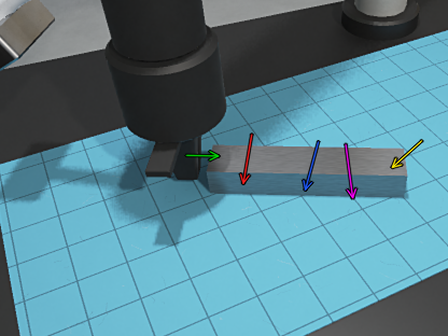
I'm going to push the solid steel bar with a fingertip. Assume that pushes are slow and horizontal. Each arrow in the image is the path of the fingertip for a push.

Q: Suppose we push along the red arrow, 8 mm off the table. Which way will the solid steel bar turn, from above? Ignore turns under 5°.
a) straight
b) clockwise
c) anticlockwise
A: c
